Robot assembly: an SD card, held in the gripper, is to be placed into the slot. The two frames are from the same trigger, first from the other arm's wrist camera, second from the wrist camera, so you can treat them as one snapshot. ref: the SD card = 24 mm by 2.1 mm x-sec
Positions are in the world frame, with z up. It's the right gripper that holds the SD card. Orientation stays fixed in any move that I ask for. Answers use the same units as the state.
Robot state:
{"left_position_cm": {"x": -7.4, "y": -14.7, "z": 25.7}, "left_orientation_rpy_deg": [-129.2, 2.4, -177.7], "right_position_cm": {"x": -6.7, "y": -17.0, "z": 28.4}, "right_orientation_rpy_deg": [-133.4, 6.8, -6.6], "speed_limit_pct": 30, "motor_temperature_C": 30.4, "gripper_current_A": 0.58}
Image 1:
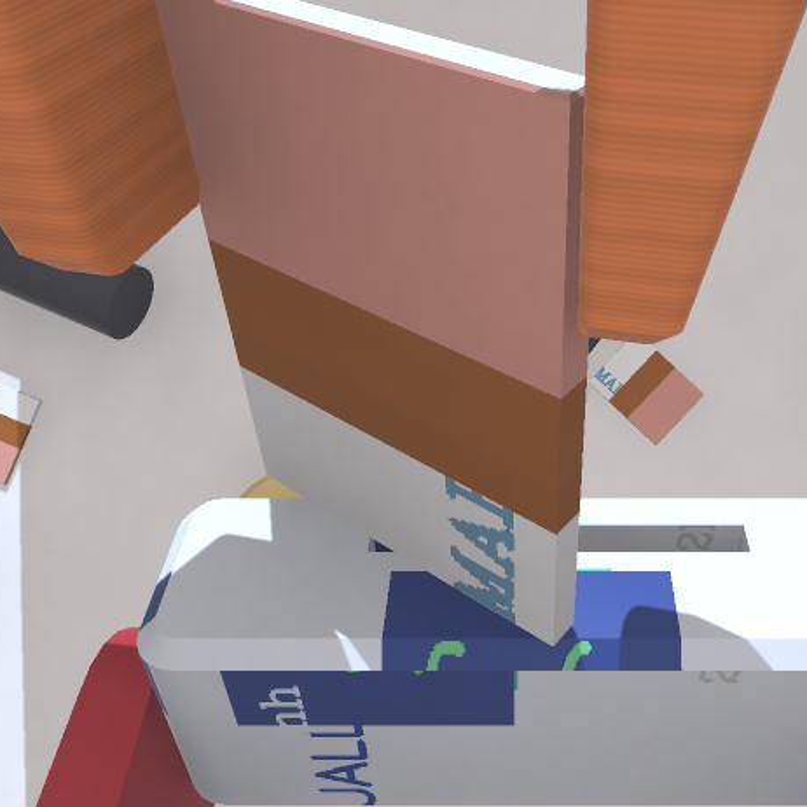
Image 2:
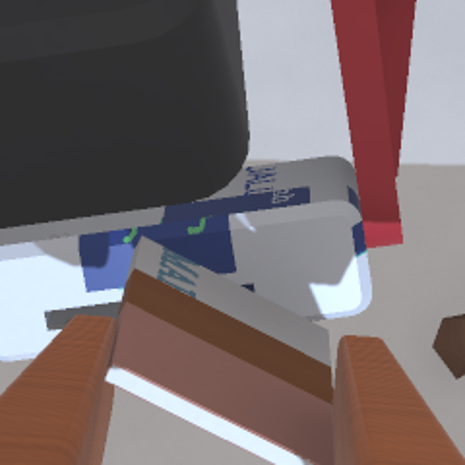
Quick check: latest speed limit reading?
30%
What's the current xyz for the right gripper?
{"x": -6.7, "y": -17.0, "z": 28.4}
